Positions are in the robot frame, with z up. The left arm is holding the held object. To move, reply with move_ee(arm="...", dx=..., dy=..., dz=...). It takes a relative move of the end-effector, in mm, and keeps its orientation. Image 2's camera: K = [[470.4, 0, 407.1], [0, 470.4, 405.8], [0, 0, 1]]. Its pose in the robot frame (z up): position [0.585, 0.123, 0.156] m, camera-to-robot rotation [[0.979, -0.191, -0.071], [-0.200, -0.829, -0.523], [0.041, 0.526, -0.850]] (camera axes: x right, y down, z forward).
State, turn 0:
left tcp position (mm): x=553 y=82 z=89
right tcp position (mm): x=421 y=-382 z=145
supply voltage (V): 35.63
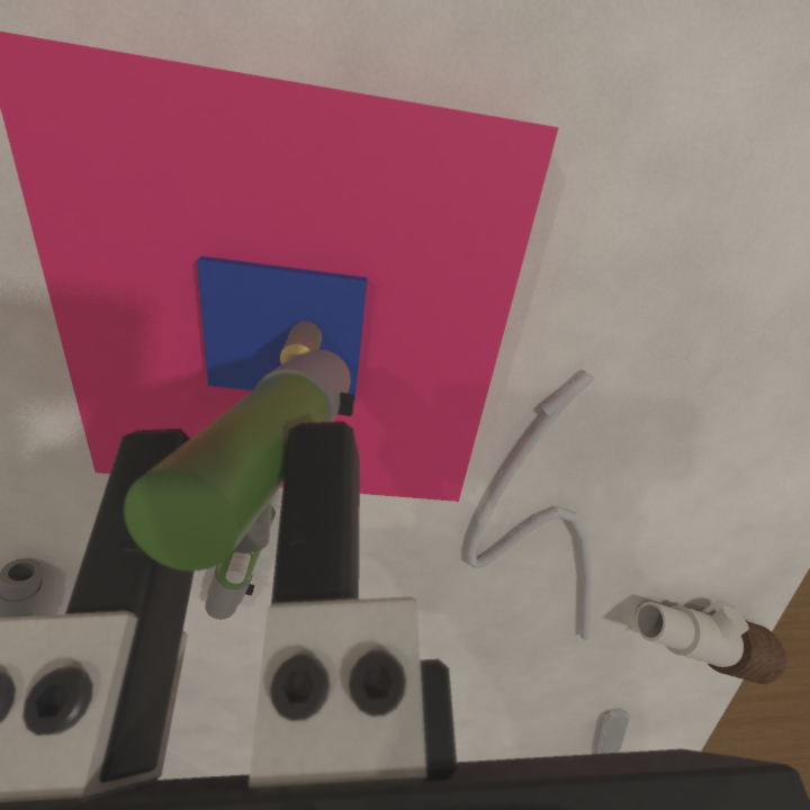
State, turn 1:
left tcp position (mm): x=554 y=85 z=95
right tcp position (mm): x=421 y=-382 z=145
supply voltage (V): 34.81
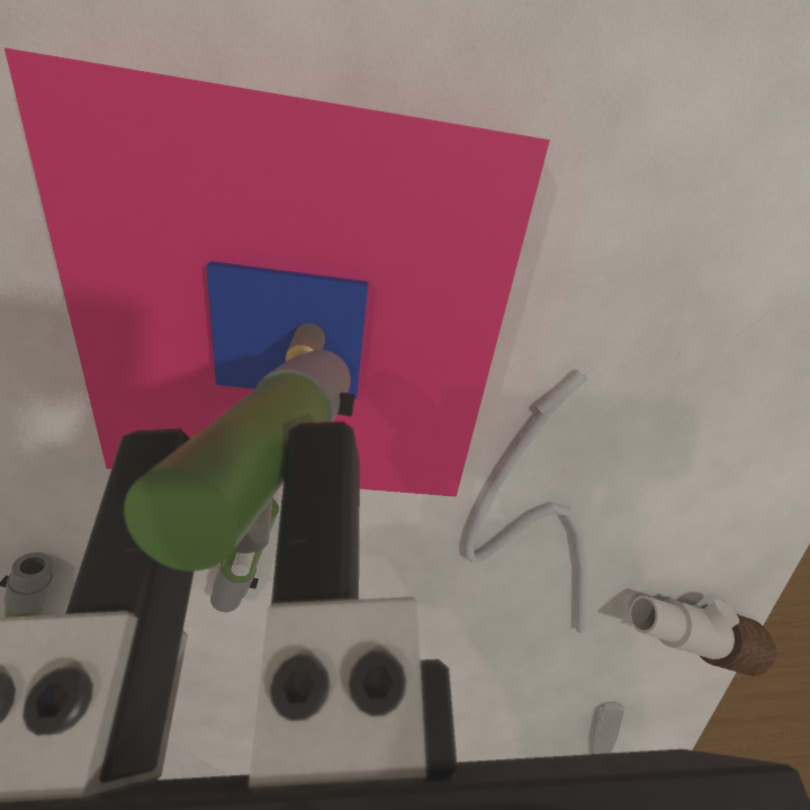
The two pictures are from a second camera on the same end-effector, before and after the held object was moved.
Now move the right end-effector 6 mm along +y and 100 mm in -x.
move_ee(arm="right", dx=-100, dy=6, dz=0)

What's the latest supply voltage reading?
34.81 V

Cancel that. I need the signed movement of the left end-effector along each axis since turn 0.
x=1 y=3 z=6

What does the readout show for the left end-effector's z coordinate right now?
95 mm
